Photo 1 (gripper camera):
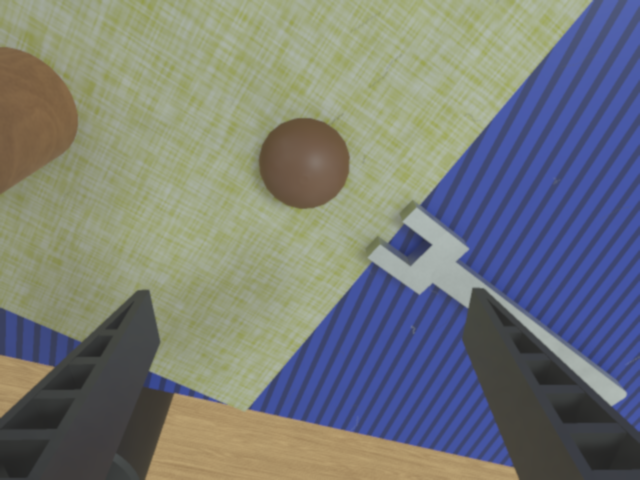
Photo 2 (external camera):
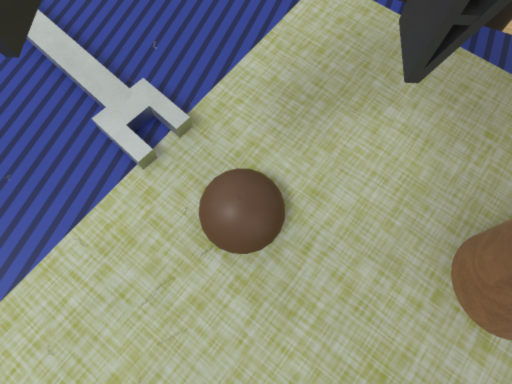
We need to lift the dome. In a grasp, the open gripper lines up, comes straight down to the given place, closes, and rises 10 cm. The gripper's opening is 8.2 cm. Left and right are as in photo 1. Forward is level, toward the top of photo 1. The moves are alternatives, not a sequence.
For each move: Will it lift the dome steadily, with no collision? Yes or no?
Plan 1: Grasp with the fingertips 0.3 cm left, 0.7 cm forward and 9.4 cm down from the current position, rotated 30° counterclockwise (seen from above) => No
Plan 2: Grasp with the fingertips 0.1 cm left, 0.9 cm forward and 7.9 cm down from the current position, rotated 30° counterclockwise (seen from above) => No
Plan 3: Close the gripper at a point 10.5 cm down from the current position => Yes
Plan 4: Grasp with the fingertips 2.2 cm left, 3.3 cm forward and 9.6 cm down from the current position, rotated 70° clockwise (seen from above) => No
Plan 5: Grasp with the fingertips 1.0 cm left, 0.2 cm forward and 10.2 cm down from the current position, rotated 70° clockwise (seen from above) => Yes
